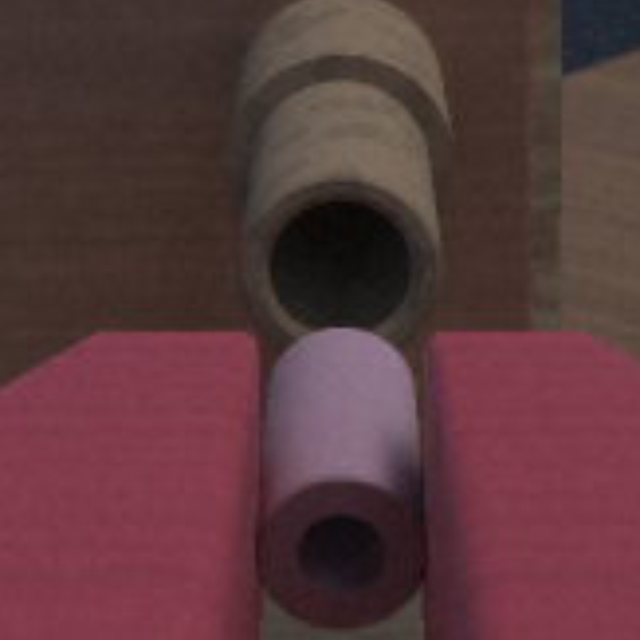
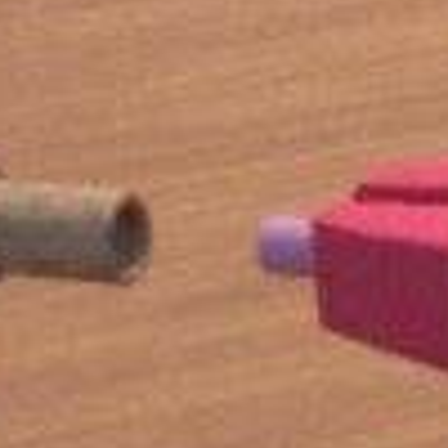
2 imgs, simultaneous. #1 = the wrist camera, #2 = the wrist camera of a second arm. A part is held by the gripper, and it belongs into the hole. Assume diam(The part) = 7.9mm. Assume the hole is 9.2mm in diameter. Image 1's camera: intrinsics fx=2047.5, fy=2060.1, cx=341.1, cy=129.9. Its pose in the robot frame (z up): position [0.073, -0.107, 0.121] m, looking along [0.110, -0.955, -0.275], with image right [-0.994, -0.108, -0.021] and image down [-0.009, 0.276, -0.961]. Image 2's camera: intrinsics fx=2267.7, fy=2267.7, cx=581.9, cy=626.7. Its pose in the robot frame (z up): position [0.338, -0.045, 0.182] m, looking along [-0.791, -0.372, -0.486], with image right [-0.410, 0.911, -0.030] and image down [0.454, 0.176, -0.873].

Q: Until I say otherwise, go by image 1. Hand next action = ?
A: Shift the part 0.6 mm farther from the camera. Then slide it straight in.
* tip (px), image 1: [341, 396]
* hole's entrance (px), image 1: [340, 272]
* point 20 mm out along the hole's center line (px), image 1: [340, 398]
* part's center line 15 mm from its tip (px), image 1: [341, 525]
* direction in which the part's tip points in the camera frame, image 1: [0.00, -0.27, 0.96]
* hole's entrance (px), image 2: [131, 238]
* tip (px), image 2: [269, 245]
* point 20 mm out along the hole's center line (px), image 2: [261, 249]
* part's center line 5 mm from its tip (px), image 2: [302, 248]
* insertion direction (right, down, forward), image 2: [-0.95, -0.13, 0.28]
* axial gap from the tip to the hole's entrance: 21.3 mm
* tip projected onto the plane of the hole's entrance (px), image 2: [130, 233]
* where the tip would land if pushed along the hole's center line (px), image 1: [341, 263]
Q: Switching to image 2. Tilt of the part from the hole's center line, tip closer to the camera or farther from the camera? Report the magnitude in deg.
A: 0.0°
